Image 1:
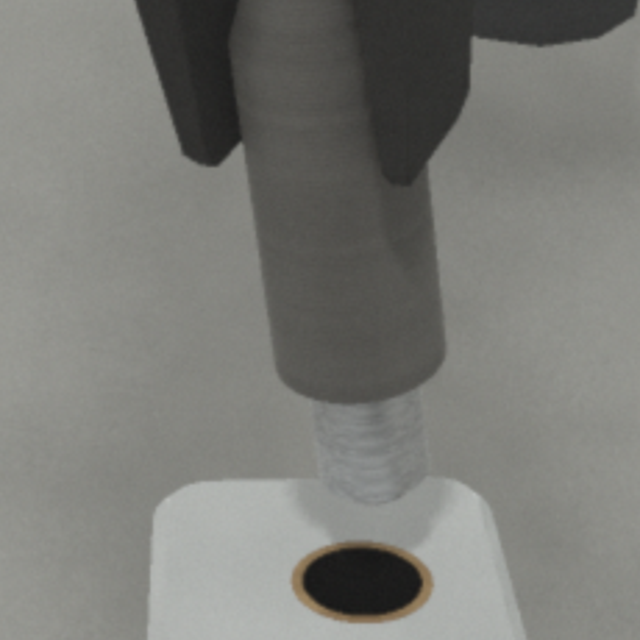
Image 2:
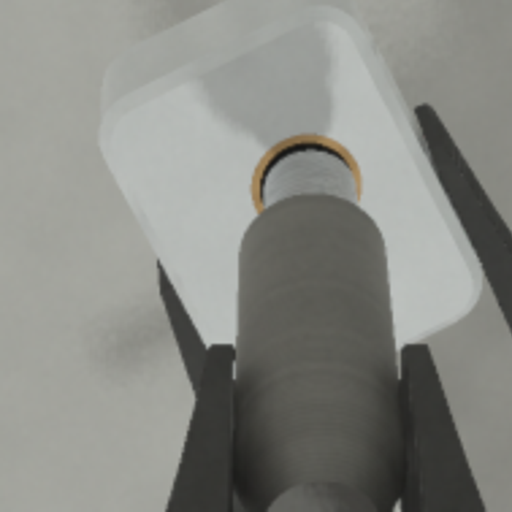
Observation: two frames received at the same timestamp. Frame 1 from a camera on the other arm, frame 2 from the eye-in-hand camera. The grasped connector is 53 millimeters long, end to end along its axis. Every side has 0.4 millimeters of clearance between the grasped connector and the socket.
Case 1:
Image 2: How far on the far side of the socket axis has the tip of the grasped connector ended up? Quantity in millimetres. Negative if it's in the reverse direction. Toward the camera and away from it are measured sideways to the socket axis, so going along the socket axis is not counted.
-4.1
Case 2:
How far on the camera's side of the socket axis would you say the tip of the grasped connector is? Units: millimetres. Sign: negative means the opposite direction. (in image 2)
4.1
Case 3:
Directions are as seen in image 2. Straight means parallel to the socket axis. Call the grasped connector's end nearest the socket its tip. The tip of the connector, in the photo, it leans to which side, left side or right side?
right
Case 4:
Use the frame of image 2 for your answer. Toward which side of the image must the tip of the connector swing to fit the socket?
Left
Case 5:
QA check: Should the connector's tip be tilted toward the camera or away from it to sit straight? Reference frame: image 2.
The tip should be tilted 8° away from the camera.
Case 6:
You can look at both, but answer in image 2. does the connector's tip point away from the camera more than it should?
no
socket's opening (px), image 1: [362, 581]
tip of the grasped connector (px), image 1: [375, 480]
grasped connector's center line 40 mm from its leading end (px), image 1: [328, 94]
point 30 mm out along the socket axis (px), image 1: [366, 283]
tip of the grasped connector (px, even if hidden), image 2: [310, 183]
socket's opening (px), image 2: [306, 186]
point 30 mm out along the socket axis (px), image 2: [331, 311]
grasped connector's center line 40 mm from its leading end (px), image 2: [318, 426]
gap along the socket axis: 8.2 mm
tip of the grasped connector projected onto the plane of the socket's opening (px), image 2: [304, 154]
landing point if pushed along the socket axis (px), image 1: [374, 557]
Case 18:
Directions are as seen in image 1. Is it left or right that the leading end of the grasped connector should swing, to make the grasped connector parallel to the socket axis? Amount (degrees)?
left, 7°
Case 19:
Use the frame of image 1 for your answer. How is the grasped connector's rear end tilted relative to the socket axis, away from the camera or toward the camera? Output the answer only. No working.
toward
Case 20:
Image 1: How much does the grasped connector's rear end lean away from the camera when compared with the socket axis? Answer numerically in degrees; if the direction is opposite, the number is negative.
-7
